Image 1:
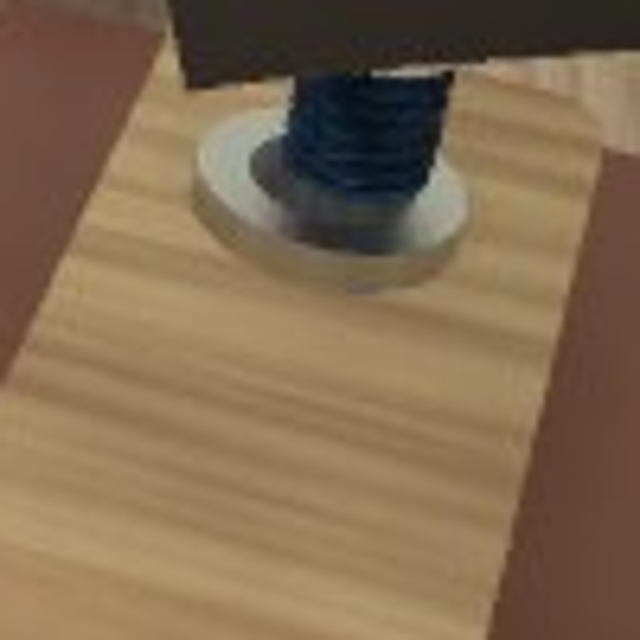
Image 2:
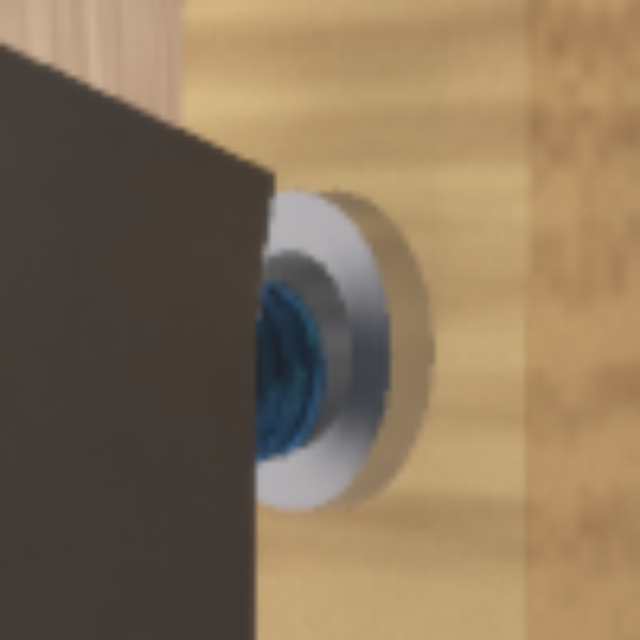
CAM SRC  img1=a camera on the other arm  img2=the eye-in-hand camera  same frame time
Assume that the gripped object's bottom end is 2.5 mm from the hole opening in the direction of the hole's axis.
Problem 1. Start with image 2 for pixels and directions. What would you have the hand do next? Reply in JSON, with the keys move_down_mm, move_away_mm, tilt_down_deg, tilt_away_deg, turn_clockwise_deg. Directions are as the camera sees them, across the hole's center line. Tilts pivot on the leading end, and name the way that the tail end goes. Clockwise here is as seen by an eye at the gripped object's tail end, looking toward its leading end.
{"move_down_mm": -1.3, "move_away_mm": 1.5, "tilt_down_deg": 0, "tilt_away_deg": 0, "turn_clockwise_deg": 0}
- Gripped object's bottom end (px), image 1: (355, 165)
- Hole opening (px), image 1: (331, 178)
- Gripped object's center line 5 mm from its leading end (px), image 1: (367, 111)
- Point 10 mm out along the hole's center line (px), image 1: (355, 71)
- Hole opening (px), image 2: (289, 349)
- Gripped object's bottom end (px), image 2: (274, 370)
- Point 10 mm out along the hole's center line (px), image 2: (168, 352)
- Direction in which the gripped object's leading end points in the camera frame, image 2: [0.74, 0.08, 0.67]
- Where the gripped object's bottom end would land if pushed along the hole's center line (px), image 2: (304, 369)
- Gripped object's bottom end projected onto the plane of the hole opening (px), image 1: (349, 191)

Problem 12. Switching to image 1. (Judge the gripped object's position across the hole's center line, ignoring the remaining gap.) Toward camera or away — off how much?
1.4 mm toward the camera.

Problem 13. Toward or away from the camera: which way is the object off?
Toward the camera
